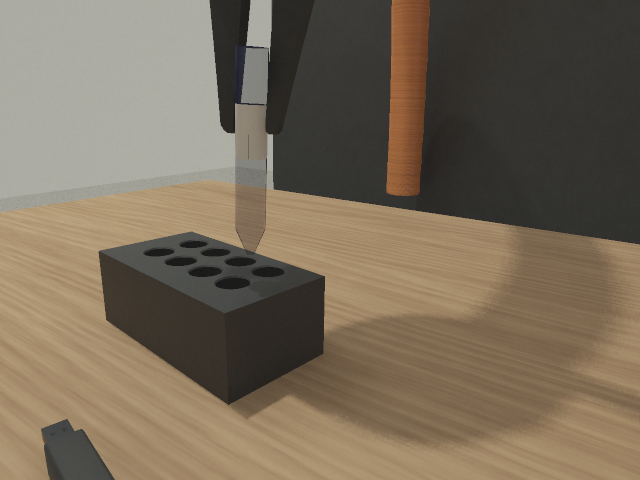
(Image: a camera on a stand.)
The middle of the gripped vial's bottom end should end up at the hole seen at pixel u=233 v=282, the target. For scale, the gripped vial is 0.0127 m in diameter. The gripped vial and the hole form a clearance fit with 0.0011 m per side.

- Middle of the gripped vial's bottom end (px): (250, 253)
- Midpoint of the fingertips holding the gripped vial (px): (251, 132)
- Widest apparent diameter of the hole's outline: 35 px
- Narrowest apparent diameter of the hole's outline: 12 px
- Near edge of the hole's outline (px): (232, 288)
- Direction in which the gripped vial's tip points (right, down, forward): [-0.05, 0.95, 0.30]
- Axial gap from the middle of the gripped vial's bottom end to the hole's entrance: 12 mm
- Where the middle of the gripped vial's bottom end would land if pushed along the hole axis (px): (251, 281)
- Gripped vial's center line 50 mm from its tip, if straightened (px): (247, 134)
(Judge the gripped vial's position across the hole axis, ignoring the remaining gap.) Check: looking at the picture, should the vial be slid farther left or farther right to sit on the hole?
Farther left
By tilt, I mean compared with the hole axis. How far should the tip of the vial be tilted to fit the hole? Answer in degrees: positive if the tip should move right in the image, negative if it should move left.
+2°
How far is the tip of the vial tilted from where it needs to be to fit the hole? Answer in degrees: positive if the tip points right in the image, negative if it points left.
-2°
